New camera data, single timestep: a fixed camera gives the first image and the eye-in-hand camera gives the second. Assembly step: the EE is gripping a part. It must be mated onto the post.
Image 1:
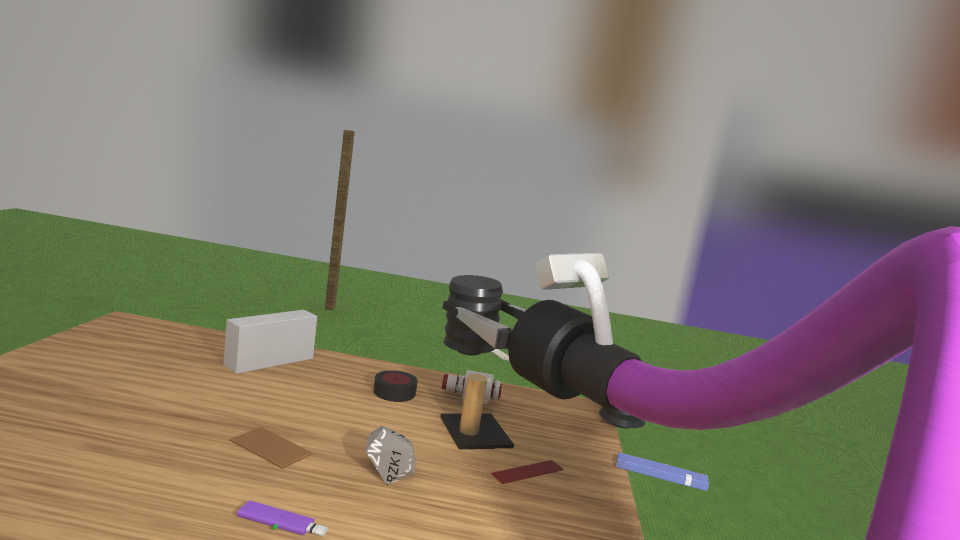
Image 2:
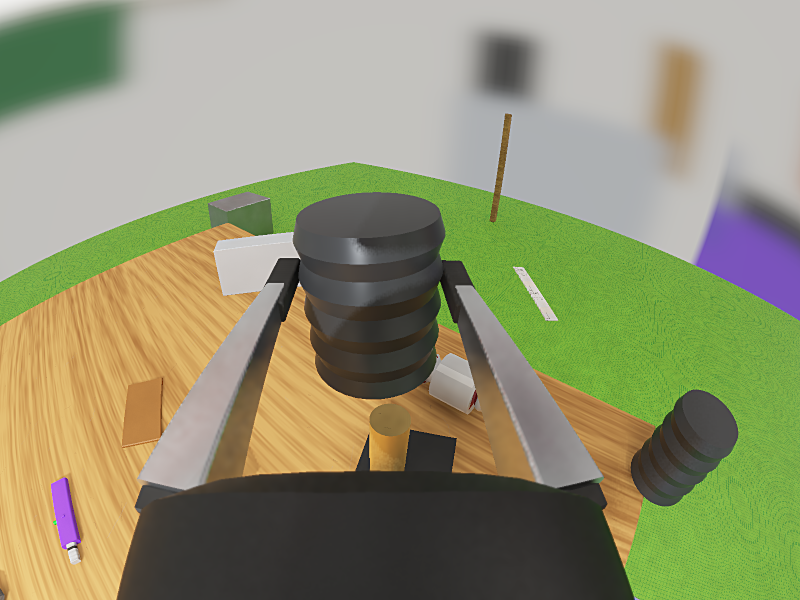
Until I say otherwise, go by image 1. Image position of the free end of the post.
x=477, y=377

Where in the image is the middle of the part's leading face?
x=469, y=350

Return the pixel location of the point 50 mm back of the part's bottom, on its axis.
x=473, y=306

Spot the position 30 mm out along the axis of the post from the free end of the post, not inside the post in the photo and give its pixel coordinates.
x=481, y=351

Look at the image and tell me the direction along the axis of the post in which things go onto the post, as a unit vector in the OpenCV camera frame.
[-0.15, 0.97, 0.21]

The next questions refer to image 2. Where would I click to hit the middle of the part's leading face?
x=376, y=365

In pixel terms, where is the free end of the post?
x=390, y=419

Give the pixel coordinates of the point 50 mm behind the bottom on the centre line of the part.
x=371, y=275

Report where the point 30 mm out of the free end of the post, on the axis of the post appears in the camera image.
x=392, y=380

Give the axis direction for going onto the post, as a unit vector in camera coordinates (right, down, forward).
[-0.06, 0.84, 0.54]

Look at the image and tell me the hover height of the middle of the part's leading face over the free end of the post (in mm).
27.2 mm

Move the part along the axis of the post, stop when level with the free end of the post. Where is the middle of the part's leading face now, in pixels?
x=375, y=401

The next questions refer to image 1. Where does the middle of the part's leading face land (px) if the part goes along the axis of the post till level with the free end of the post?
x=465, y=374

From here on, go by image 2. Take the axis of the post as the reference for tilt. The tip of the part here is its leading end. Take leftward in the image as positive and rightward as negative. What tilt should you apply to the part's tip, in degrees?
3.5°

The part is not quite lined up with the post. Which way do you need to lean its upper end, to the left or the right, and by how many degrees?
To the right, 3.5°

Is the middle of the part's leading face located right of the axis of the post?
No

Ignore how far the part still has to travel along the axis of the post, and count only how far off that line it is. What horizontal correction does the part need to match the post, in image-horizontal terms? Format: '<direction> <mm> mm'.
right 8.0 mm

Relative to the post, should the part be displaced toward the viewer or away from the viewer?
Toward the viewer

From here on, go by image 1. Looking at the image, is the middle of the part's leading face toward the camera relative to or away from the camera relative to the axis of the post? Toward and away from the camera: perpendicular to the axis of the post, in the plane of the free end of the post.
Away
